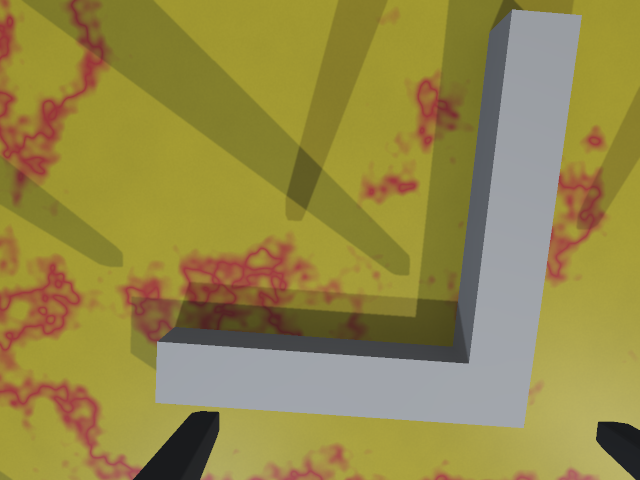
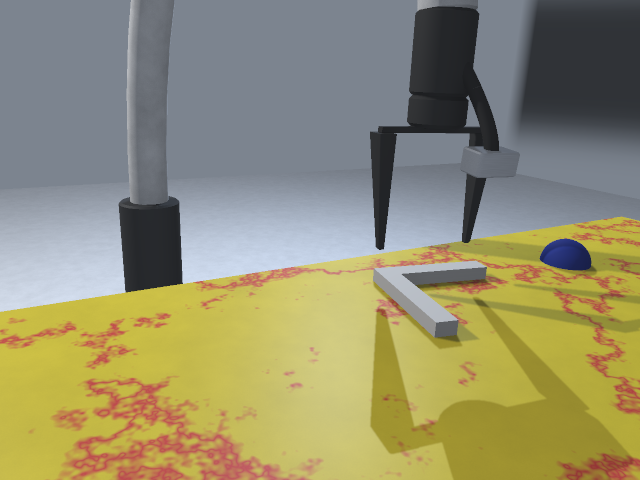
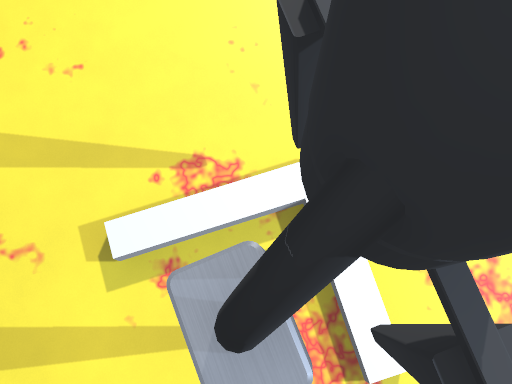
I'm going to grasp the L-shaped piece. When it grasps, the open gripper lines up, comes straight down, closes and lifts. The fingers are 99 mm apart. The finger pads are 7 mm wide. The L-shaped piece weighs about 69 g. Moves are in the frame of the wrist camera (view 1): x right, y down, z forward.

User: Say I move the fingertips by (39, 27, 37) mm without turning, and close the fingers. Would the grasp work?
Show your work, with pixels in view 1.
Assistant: Open fingertips: (354, 440) and (621, 447)
Their height above the table: 9 mm
Way in: clear.
Between the pads: nothing. They close 7 mm to the side of it.
Answer: No
